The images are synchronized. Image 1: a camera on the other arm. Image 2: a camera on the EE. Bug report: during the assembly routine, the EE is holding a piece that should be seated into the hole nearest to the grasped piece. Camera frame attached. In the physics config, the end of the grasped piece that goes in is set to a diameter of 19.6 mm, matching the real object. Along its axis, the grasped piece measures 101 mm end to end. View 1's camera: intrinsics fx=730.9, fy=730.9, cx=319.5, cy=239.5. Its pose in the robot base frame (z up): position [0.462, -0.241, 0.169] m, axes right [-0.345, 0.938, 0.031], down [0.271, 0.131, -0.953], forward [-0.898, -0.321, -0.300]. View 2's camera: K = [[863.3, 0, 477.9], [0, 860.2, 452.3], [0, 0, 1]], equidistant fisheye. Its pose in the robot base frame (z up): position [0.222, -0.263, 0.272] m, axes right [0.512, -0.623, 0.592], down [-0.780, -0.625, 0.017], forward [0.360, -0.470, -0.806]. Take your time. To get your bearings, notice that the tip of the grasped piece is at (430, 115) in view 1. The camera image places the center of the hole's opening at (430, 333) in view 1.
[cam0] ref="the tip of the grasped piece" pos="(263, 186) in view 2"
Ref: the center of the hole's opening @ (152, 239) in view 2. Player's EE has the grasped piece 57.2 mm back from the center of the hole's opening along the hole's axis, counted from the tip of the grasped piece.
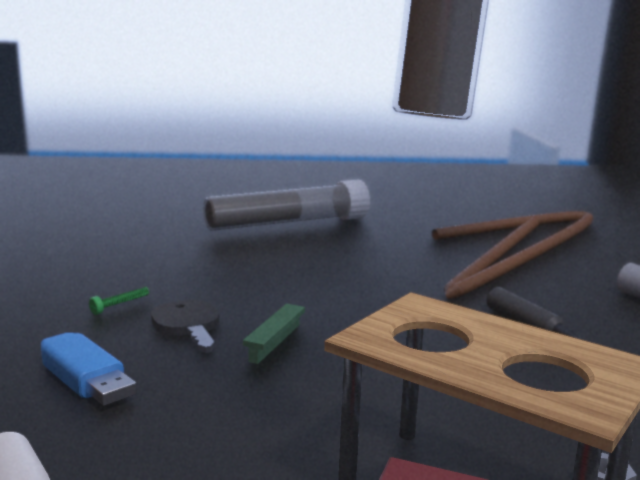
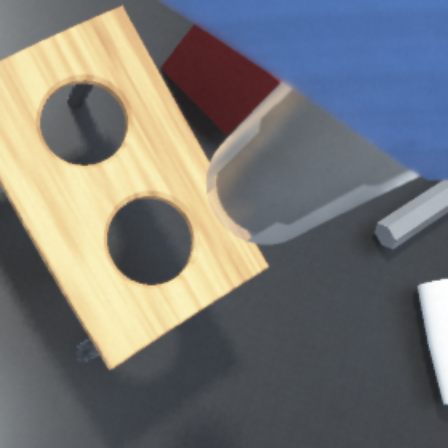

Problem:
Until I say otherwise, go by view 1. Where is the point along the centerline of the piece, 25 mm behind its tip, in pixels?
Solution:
(445, 8)

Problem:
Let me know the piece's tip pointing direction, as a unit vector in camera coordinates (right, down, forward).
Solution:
[-0.10, 0.97, 0.23]

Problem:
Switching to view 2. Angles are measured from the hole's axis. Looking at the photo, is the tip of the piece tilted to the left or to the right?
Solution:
To the right.

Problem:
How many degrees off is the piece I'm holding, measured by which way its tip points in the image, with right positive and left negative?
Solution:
5°

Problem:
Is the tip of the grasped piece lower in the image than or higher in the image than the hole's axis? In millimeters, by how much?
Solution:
lower, 3.0 mm

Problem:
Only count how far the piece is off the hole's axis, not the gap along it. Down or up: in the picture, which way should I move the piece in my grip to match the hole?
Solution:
up

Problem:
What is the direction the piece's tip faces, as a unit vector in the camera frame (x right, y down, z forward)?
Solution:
[-0.51, -0.06, 0.86]

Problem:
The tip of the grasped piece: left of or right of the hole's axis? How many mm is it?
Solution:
right, 3.3 mm

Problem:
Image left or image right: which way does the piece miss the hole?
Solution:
Image right

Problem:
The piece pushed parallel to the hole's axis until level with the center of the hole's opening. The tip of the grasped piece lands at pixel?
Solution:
(166, 253)

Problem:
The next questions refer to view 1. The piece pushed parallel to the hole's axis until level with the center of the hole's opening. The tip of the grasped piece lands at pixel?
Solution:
(414, 330)

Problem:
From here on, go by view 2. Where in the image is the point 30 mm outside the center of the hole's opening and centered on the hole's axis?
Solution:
(193, 206)

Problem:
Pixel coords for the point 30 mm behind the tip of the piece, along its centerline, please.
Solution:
(330, 137)

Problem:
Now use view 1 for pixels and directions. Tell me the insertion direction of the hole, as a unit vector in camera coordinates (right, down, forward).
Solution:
[-0.03, 0.95, 0.30]

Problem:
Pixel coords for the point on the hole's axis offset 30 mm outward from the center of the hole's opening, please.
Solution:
(440, 224)

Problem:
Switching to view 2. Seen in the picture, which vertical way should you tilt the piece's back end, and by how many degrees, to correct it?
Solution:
Up, 3°

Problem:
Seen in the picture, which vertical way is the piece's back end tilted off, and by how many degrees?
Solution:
Down, 3°

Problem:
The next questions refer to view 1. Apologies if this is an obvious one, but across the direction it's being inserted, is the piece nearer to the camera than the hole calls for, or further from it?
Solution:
further
